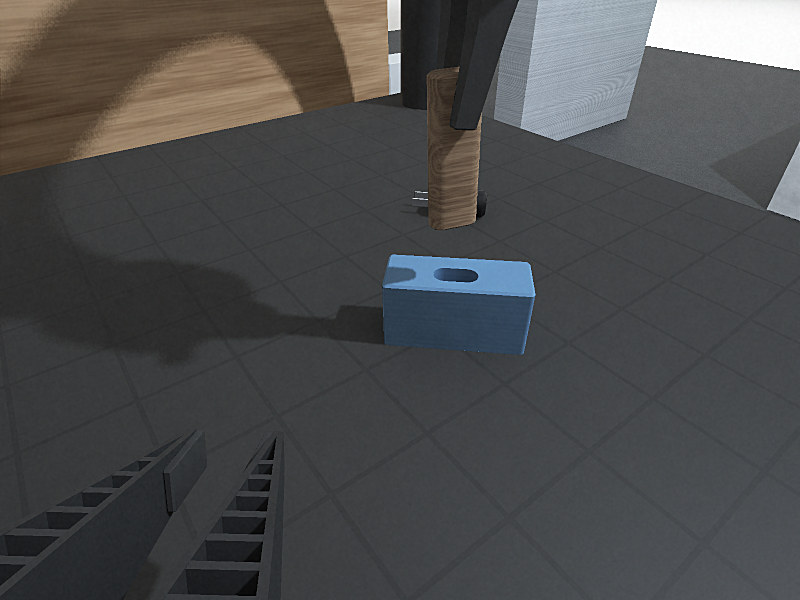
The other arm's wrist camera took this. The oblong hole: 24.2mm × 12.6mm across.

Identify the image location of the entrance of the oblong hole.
(455, 275)
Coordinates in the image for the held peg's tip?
(452, 223)
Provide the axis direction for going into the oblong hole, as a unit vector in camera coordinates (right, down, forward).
[0.01, 0.80, 0.60]
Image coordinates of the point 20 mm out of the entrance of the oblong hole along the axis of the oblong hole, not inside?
(458, 242)
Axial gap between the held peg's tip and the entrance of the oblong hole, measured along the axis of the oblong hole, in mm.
34.0 mm
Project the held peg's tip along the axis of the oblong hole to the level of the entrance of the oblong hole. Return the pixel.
(448, 280)
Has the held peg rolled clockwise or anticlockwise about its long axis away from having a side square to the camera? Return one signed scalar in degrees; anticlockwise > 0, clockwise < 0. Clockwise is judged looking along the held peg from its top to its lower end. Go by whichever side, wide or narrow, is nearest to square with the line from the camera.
22
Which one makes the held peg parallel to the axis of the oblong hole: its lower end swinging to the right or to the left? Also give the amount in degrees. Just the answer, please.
2 degrees left
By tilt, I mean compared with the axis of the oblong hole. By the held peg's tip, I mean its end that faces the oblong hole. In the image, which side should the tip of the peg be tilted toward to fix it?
Left
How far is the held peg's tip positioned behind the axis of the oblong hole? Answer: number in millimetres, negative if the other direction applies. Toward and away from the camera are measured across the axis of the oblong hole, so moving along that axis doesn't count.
-5.7
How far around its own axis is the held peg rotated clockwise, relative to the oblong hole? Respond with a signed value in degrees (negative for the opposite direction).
-23
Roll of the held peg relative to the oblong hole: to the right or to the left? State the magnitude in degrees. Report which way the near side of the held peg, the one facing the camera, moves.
23 degrees right
